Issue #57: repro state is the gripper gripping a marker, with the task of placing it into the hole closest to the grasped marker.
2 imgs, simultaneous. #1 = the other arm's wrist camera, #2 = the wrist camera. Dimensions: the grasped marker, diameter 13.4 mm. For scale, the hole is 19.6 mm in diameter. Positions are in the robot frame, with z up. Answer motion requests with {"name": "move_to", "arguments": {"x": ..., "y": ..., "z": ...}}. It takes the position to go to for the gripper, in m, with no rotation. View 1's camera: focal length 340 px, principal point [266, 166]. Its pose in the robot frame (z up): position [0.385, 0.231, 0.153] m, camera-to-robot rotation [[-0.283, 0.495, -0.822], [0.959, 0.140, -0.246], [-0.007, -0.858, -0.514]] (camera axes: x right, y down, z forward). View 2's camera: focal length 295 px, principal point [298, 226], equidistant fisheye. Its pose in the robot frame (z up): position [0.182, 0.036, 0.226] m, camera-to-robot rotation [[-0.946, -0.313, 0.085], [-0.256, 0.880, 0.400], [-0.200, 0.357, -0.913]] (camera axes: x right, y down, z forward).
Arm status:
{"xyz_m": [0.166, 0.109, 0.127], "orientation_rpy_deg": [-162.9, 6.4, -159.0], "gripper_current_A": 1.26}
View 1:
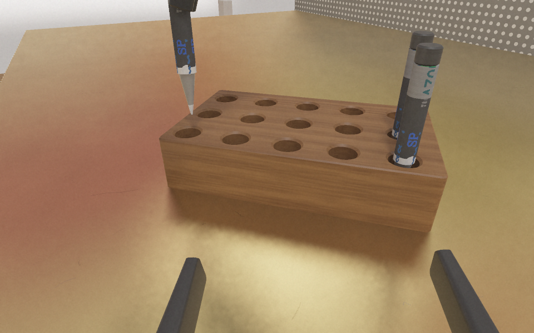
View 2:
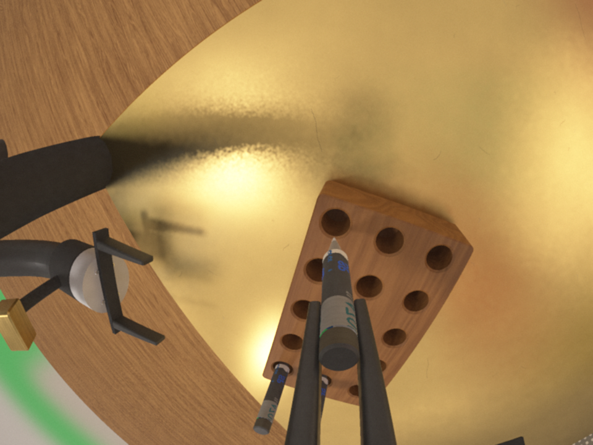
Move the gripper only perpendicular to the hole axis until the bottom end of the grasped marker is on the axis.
{"name": "move_to", "arguments": {"x": 0.168, "y": 0.105, "z": 0.127}}
